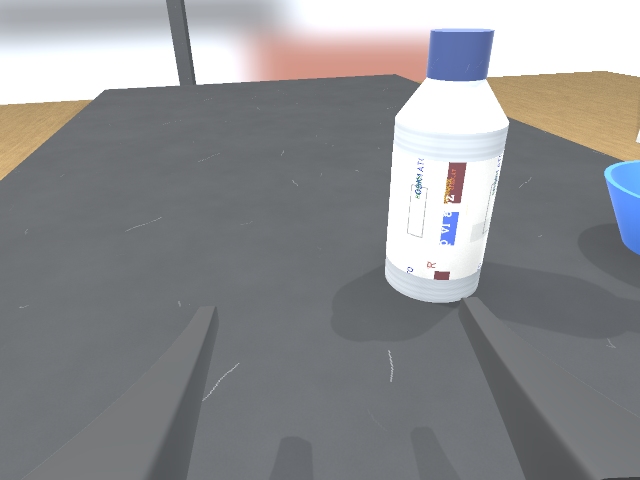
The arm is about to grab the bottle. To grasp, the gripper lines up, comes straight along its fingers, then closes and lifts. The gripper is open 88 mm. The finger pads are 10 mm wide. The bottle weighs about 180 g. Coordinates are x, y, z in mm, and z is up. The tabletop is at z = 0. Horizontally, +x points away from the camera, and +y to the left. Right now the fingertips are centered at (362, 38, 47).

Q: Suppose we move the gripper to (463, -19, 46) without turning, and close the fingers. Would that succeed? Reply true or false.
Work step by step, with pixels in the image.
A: Open fingertips: (355, 201) and (508, 196)
Their height above the table: 46 mm
Way in: clear.
The fingers overlap it by 36 mm from their tips.
Width at the pads: 54 mm
Once gripped, the pads press on it head-on.
Weight: about 180 g
Center of mass: (441, 188)
The pads can hold that.
Answer: true

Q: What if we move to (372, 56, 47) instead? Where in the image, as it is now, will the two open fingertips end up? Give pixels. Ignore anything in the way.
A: (176, 297) and (405, 290)
